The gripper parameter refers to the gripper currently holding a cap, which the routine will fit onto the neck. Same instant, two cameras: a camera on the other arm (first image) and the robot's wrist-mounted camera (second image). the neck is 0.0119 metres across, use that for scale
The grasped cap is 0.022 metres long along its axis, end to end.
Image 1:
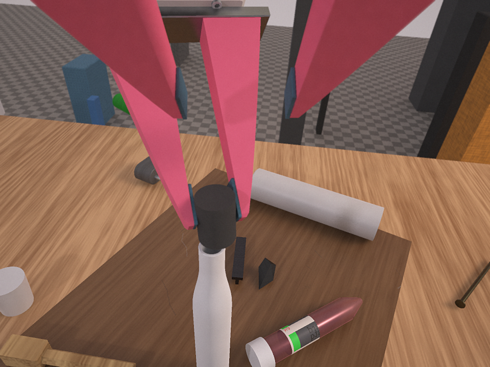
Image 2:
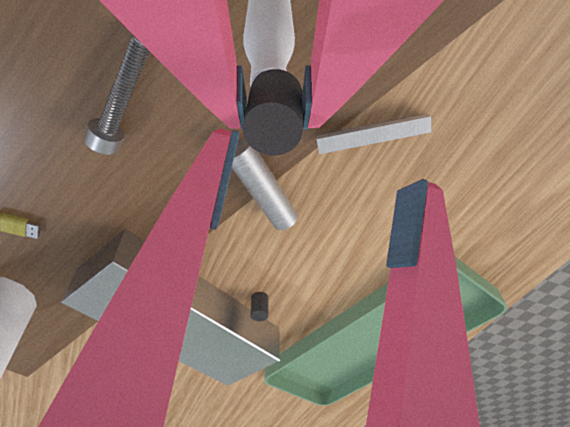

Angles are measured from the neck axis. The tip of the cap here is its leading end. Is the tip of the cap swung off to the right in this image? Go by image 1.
Yes.
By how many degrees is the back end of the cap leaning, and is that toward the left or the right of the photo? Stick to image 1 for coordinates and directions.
2.9°, toward the left.
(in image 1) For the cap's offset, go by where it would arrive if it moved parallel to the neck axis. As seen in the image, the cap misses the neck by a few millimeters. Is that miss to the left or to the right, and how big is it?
To the right, 2.4 mm
